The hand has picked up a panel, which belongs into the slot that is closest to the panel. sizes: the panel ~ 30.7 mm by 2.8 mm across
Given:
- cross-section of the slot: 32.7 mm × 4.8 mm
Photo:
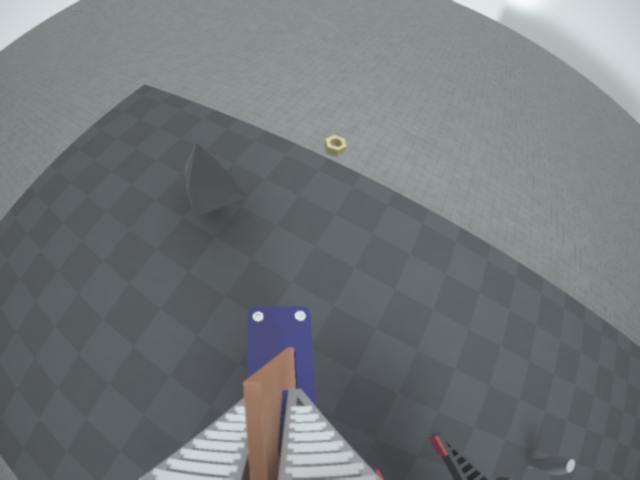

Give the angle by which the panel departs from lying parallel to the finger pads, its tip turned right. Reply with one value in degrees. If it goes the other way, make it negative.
0

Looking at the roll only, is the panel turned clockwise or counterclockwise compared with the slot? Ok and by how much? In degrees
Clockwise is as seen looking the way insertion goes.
0°

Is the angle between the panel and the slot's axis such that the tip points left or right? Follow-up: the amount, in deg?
Right, 5°

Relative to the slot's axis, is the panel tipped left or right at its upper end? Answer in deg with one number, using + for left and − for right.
5

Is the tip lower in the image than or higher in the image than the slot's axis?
Higher

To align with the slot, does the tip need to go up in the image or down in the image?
Down

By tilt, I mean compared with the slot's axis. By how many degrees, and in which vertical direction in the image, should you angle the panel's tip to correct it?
13° down

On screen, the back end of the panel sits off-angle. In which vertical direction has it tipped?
Down

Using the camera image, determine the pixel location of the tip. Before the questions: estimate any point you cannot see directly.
[292, 380]

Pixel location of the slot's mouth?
[291, 384]

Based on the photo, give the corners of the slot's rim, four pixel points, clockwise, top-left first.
[285, 351], [295, 351], [298, 416], [288, 417]

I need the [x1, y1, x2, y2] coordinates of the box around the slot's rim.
[285, 351, 298, 417]

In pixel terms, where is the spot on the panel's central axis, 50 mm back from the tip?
[282, 406]

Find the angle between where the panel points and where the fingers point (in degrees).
31°

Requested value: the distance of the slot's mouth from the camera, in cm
15.6 cm

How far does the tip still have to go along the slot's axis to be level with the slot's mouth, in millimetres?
Unclear from nearly end-on: roughly 4 to 21 mm. A look from the side would help.

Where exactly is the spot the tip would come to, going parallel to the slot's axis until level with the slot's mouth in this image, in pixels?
[291, 381]

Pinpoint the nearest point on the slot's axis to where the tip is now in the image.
[292, 383]
